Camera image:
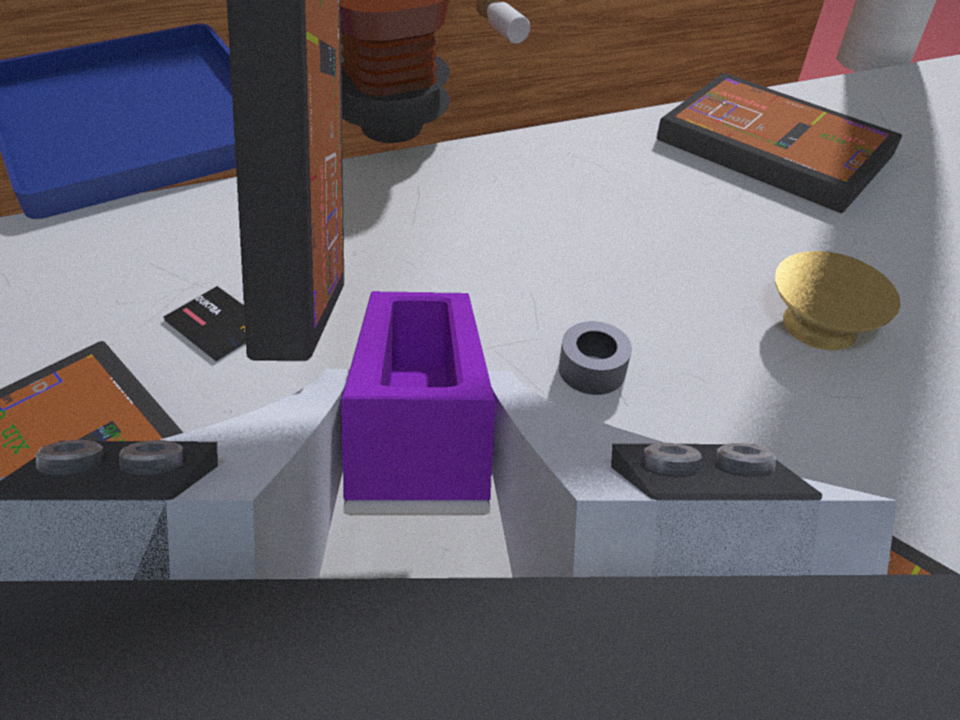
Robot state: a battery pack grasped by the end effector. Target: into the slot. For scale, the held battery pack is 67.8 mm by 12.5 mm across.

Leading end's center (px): (303, 316)
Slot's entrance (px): (419, 332)
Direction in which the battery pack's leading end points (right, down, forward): [-0.03, 0.95, 0.30]
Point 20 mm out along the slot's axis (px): (420, 244)
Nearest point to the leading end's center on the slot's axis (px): (419, 326)
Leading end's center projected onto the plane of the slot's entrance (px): (304, 322)
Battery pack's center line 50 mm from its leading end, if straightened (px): (296, 89)
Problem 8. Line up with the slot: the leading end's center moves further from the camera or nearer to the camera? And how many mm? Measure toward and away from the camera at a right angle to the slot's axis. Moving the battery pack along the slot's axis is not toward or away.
Nearer, 9 mm
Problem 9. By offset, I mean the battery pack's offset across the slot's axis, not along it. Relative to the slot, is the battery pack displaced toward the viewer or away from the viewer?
Away from the viewer
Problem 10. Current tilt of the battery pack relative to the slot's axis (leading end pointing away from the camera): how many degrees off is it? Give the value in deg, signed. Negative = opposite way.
0.0
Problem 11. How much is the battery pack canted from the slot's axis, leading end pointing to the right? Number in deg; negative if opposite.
0.0
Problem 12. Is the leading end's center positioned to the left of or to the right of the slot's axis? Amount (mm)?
Left, 26 mm
